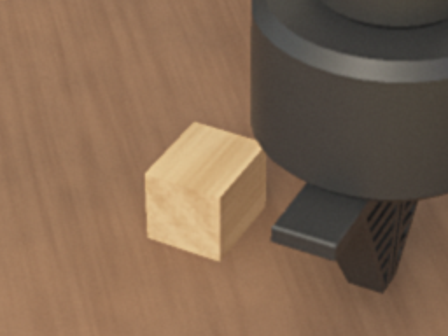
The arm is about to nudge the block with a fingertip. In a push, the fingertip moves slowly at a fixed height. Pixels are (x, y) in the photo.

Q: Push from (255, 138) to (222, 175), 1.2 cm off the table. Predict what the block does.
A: It slides along with almost no turn.
